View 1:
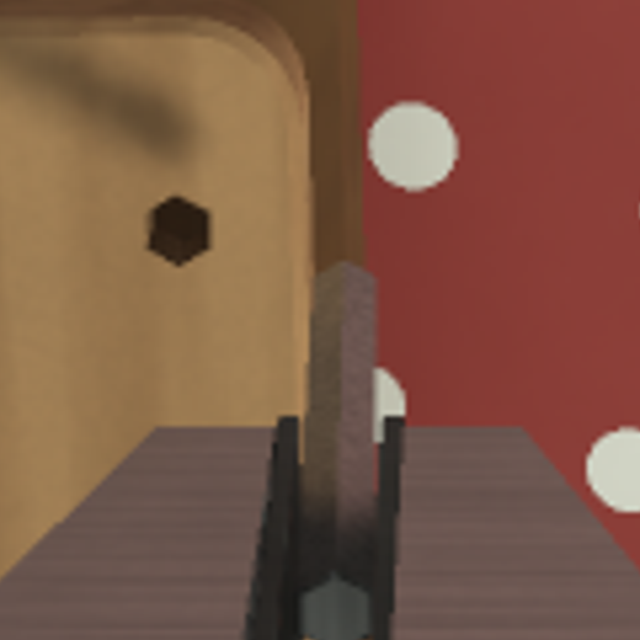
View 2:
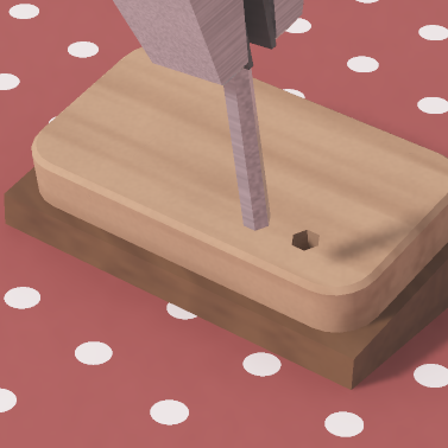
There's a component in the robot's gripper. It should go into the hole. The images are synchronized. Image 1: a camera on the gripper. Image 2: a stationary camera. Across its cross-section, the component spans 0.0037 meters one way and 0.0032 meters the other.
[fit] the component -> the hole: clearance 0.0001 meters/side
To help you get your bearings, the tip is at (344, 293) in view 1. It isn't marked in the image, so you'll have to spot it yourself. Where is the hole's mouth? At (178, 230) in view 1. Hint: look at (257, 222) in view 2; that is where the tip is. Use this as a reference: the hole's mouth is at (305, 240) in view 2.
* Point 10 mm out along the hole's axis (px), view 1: (163, 288)
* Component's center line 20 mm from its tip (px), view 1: (340, 440)
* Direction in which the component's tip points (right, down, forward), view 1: [-0.03, -0.28, 0.96]
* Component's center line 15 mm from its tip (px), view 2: (245, 132)
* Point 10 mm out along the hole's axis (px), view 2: (301, 184)
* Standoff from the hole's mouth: 10.6 mm
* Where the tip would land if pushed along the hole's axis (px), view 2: (262, 281)
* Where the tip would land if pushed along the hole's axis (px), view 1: (350, 231)

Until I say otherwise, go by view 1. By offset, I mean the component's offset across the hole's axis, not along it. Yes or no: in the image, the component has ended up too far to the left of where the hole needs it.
No

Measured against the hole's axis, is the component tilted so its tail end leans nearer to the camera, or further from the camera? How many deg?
1 deg further

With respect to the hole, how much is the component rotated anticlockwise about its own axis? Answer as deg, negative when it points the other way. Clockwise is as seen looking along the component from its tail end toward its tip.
-1

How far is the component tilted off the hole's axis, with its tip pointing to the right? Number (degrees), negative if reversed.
-1

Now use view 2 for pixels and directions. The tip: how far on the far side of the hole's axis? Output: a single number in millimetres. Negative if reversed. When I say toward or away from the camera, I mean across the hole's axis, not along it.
-7.0

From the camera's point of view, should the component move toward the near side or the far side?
Toward the far side.

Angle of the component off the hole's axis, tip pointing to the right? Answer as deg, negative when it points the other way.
2

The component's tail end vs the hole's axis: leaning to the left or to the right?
Left
